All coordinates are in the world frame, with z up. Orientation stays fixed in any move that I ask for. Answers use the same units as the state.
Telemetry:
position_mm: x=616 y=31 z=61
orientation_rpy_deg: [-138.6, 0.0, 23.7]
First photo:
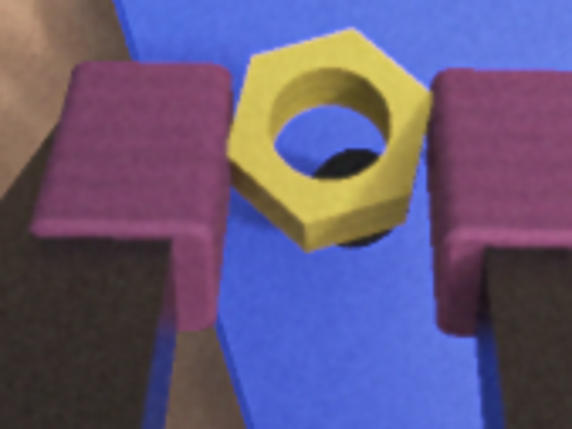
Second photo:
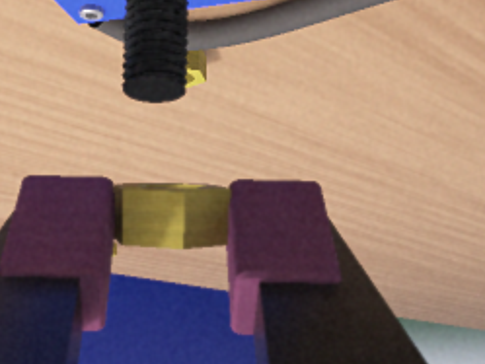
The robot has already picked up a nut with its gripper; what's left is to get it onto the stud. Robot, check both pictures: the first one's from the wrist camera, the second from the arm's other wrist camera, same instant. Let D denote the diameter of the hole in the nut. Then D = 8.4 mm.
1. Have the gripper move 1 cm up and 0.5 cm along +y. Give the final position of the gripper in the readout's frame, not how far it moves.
x=616 y=36 z=71
